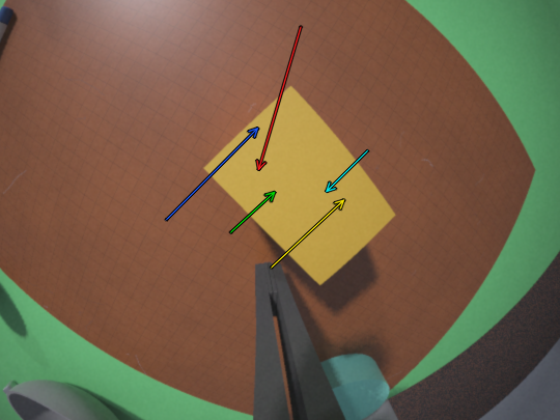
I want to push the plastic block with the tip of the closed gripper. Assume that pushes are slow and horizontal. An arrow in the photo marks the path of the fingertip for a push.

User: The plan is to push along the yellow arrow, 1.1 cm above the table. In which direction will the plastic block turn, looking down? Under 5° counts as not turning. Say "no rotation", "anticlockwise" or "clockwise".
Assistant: anticlockwise
